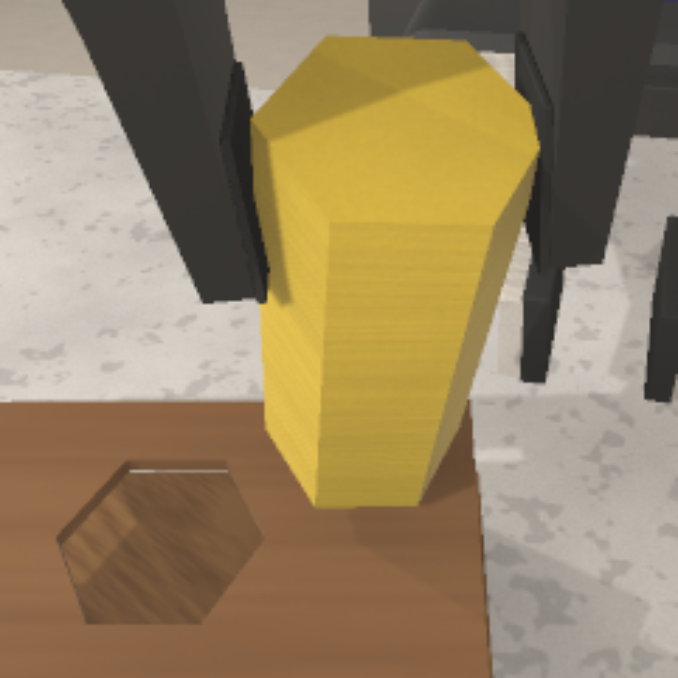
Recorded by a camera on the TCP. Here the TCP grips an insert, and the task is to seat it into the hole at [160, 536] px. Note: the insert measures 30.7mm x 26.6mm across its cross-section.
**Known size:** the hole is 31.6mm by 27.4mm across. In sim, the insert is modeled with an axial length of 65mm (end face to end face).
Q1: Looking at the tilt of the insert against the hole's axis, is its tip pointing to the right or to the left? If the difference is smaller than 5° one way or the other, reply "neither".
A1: neither
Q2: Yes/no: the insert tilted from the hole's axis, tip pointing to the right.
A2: no
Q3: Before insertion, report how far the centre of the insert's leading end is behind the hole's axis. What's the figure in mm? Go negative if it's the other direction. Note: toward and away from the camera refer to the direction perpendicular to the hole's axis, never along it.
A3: 8
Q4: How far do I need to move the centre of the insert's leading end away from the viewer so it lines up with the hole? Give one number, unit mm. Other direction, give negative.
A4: -8
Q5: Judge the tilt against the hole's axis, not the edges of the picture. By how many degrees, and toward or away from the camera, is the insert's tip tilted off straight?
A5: 9 degrees, away from the camera.
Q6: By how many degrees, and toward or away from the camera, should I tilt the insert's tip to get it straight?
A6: 9 degrees, toward the camera.
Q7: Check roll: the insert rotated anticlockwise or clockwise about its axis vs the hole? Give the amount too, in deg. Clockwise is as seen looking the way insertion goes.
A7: anticlockwise, 4°
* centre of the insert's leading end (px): [363, 428]
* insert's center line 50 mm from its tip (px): [391, 219]
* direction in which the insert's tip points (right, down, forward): [-0.09, 0.58, 0.81]
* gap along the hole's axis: 4 mm
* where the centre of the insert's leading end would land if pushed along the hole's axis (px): [364, 442]
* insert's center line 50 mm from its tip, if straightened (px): [347, 178]
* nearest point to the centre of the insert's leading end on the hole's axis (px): [155, 523]
